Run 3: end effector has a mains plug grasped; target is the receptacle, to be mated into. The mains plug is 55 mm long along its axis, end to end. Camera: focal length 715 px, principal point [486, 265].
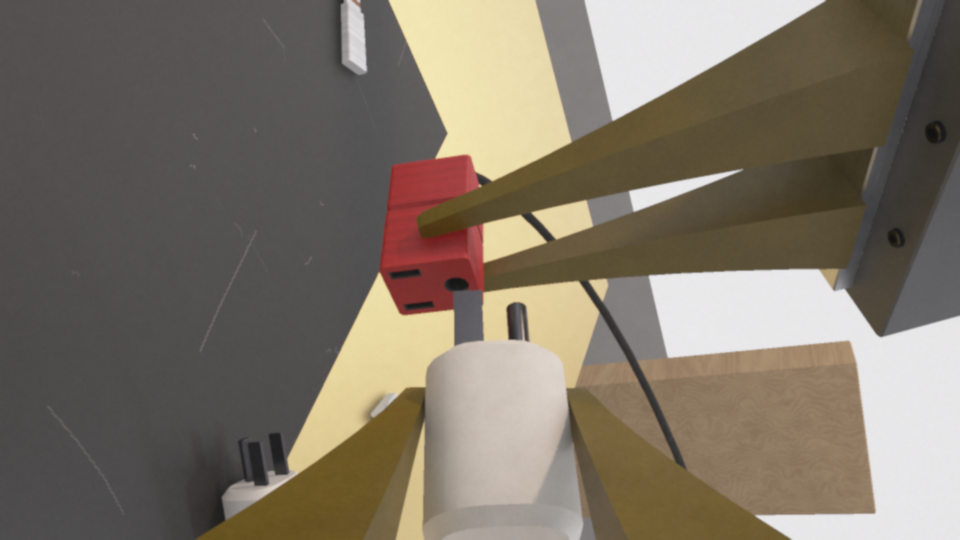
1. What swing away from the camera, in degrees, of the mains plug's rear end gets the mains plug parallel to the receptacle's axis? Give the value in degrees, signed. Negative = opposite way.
1
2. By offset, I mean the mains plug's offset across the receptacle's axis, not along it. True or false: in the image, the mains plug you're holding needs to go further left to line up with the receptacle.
True
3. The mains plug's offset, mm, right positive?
13.8 mm
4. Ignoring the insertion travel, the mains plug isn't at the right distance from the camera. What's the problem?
It's too close to the camera.
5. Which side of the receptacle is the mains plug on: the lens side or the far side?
the lens side
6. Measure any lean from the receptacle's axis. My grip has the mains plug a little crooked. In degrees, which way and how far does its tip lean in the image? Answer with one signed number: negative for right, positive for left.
2°
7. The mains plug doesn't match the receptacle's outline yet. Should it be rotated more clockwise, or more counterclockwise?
It should be rotated more counterclockwise.
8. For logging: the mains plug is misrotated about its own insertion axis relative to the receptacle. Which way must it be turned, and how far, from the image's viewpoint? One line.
counterclockwise 10 degrees
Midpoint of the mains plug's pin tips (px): [490, 307]
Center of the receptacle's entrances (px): [432, 288]
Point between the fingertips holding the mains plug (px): [496, 395]
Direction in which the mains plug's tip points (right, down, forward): [-0.04, -0.76, 0.65]
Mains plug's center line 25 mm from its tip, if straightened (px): [491, 404]
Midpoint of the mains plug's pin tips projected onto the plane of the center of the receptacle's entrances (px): [490, 279]
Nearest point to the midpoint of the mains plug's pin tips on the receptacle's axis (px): [431, 316]
